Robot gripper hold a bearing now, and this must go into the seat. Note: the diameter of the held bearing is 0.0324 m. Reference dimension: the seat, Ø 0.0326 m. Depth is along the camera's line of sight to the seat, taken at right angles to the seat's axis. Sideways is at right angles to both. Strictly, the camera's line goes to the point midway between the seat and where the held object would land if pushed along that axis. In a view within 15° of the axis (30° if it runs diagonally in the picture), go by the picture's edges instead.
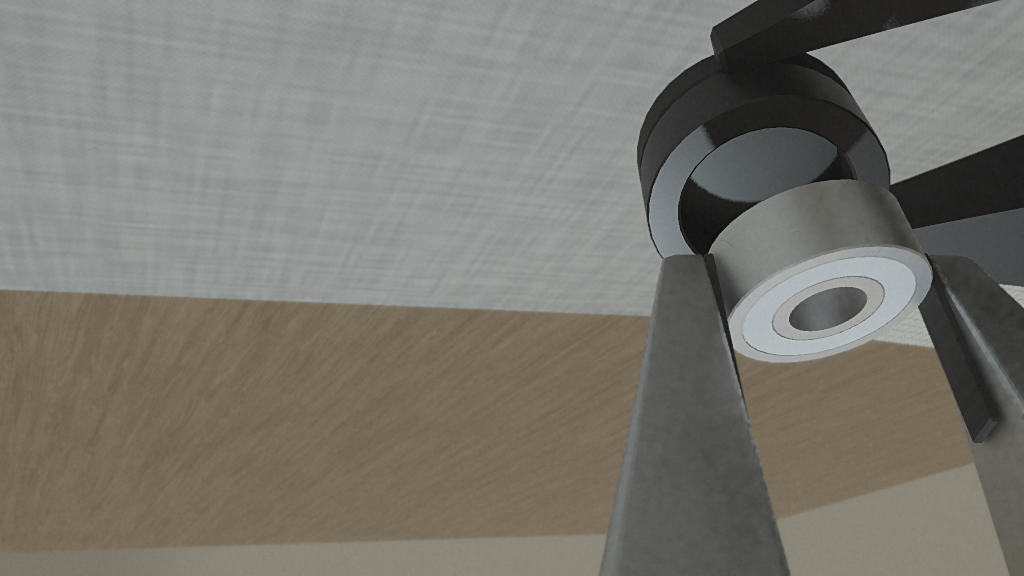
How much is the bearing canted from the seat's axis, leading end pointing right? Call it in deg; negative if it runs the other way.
-1
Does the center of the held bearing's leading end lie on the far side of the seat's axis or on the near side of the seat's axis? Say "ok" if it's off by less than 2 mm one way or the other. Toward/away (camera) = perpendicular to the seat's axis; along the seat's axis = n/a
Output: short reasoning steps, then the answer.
Leading end at (801, 246), seat at (767, 205)
Gap along the axis ≈ 22.9 mm
Pushed straight in, it lands at (773, 175)
Its miss has a component of 26.0 px to the near side
Scale that way ≈ 4.36 px/mm
Offset = 26.0 / 4.36 = 6.0 mm
Answer: Near side
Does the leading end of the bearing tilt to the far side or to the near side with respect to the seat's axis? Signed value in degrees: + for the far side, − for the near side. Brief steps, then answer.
If it were straight, the bearing would be seen about 38° from end-on
It's seen about 57° from end-on
Its tail end leans 57 - 38 = 19° to the far side, so its leading end points to the near side
Answer: -19
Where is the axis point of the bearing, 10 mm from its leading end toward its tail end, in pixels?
(822, 295)
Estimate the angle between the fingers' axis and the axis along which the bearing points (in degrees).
10 degrees
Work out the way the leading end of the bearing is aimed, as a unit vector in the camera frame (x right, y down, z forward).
[-0.13, -0.81, 0.57]
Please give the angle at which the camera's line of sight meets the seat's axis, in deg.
35 degrees
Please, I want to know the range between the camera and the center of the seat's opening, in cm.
17.7 cm
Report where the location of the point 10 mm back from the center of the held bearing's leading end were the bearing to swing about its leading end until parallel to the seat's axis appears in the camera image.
(816, 283)
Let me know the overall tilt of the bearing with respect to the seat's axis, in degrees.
19 degrees
